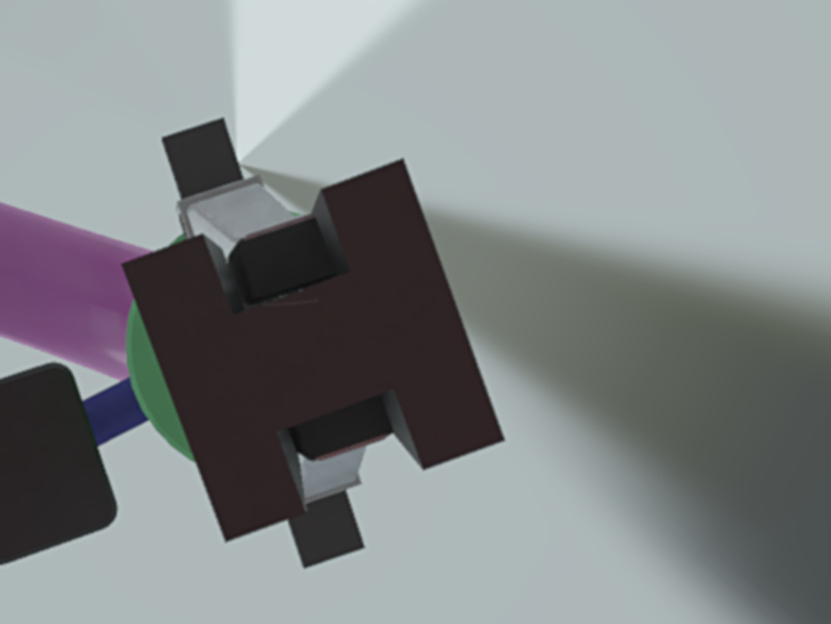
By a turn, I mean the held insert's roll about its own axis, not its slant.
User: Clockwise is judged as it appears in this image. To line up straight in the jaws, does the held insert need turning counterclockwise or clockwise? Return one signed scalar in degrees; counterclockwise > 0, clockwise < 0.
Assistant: -2.0
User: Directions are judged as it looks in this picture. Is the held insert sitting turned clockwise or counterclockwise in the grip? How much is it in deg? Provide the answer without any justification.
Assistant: 2.0 degrees counterclockwise
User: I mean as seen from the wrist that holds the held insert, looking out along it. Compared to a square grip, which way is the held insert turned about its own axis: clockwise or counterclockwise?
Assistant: Clockwise
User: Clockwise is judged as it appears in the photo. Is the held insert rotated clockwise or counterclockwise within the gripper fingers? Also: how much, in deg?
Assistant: 2.0 degrees counterclockwise
